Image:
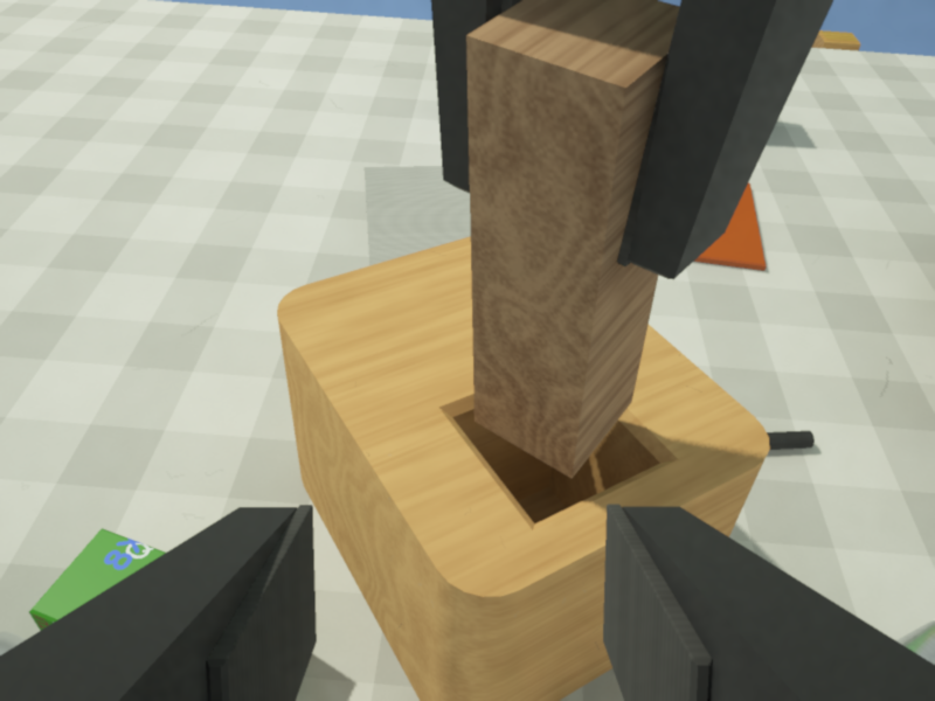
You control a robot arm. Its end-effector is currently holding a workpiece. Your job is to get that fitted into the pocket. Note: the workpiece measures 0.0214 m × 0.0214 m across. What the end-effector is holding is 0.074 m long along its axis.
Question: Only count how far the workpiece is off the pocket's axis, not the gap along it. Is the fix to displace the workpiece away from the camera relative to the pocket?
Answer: No
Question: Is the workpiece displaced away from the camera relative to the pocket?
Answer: Yes
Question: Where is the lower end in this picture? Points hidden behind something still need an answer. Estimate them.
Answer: (553, 411)
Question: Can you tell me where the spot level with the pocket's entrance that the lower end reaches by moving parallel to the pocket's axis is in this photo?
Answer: (551, 424)
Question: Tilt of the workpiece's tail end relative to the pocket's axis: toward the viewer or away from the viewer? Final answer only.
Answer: toward
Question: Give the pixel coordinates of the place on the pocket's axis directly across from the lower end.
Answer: (557, 419)
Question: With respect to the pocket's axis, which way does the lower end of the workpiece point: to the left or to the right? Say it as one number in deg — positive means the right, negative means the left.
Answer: 3
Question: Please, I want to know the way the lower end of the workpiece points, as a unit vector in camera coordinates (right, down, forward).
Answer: [0.02, 0.68, 0.73]
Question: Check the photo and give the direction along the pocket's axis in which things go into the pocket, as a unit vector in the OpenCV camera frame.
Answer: [-0.05, 0.74, 0.67]
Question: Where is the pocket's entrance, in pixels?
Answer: (555, 432)
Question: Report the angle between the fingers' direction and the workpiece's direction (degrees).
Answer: 11 degrees
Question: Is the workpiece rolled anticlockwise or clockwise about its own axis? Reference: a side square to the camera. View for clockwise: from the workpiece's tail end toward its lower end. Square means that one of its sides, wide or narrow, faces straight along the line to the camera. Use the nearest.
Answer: clockwise
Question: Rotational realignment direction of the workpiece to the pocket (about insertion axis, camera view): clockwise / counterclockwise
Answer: clockwise
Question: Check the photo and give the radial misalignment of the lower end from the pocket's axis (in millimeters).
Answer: 2.1 mm
